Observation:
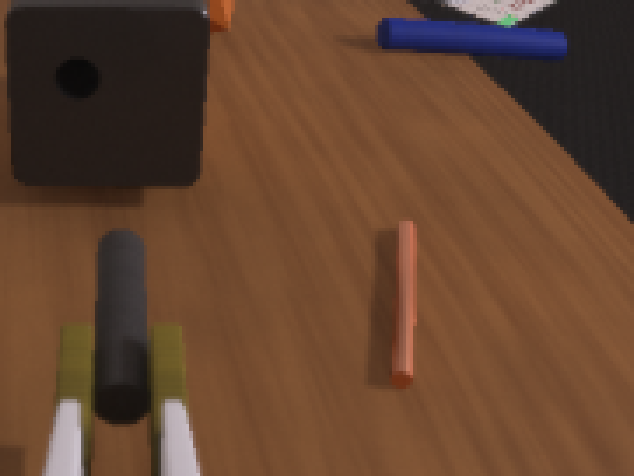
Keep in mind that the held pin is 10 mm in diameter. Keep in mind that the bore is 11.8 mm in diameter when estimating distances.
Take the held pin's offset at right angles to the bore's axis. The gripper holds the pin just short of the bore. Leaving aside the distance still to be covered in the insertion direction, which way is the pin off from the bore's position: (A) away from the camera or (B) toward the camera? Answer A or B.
A
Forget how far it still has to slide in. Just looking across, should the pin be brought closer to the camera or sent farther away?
closer
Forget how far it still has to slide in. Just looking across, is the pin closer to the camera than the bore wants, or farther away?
farther away
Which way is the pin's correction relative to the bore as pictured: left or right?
Left
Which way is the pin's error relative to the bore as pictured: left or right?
Right
